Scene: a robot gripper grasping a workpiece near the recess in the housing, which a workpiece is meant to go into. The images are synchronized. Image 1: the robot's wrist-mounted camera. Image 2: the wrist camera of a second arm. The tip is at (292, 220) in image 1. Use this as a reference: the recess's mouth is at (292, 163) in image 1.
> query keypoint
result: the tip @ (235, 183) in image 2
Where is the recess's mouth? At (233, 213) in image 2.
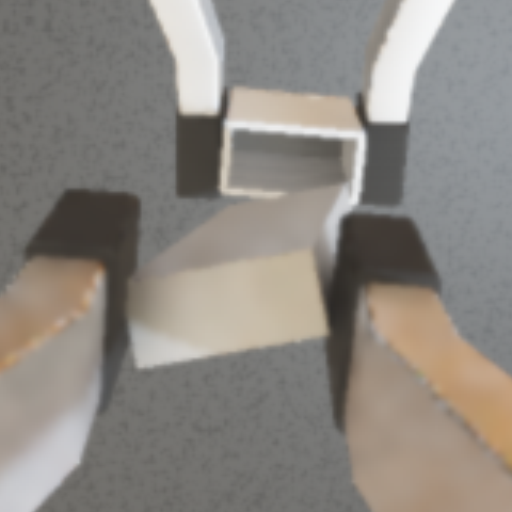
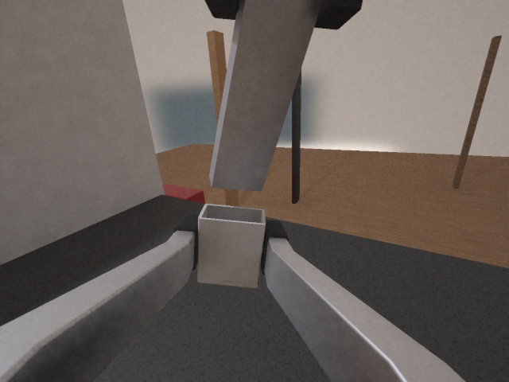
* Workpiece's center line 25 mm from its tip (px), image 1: (276, 241)
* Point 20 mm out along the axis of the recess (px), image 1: (295, 194)
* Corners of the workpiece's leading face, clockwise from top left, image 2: (209, 175), (256, 180), (261, 191), (211, 188)
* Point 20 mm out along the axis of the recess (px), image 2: (236, 169)
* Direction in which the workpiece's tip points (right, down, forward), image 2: [-0.23, 0.82, 0.53]
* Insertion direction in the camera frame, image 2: [-0.09, 0.93, 0.37]
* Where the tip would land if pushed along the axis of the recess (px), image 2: (233, 205)
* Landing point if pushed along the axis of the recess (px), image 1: (291, 201)
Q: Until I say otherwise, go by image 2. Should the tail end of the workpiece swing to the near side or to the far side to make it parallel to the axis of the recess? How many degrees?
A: 11.1 degrees to the far side
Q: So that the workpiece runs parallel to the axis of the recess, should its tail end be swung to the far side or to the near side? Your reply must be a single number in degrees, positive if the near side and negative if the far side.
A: -11.1
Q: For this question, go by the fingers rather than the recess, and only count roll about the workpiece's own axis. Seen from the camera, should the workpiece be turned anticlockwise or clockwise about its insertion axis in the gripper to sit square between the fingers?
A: Clockwise
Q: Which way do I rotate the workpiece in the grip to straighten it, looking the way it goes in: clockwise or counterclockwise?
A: clockwise
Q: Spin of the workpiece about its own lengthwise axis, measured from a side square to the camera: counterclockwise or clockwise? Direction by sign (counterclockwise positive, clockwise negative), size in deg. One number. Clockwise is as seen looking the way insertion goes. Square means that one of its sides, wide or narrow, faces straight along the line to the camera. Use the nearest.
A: +18.1
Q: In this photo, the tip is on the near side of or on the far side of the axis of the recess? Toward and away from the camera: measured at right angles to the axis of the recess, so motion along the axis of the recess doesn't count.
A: Far side
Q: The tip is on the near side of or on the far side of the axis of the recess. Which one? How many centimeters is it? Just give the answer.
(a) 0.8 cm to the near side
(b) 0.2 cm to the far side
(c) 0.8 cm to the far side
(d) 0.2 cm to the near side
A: c
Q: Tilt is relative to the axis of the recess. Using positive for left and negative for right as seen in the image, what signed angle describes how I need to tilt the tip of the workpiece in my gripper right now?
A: -8.1°
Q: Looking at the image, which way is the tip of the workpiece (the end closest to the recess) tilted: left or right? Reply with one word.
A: left
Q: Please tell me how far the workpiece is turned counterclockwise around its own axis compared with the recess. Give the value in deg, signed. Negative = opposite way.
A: +17.5
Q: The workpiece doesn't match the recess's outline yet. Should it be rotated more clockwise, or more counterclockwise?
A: It should be rotated more clockwise.
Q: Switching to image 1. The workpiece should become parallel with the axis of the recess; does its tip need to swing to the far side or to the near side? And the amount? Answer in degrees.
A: 11.9 degrees to the near side
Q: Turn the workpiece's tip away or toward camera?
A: toward
